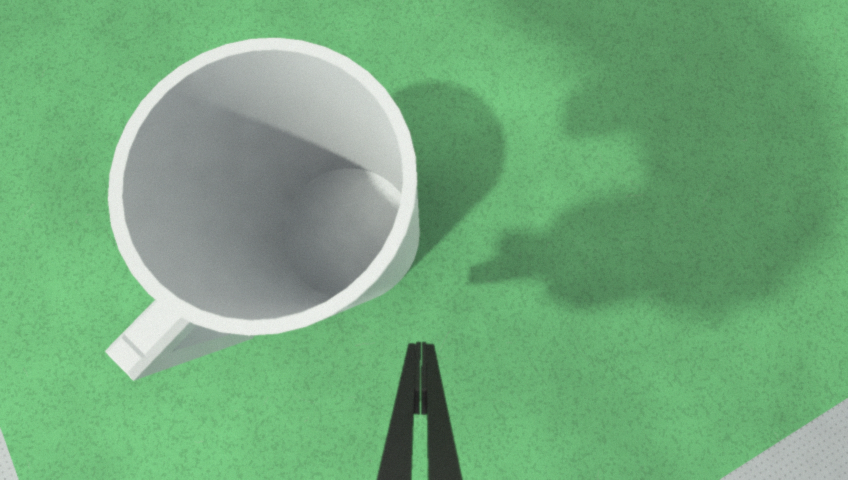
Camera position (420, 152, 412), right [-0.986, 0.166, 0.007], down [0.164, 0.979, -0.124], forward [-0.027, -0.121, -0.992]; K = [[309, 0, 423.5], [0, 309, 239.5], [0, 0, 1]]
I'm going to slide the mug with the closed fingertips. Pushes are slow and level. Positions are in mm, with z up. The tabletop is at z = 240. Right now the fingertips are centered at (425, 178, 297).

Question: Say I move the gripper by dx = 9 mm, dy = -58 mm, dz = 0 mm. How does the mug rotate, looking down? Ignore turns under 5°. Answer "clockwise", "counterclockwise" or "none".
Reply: counterclockwise
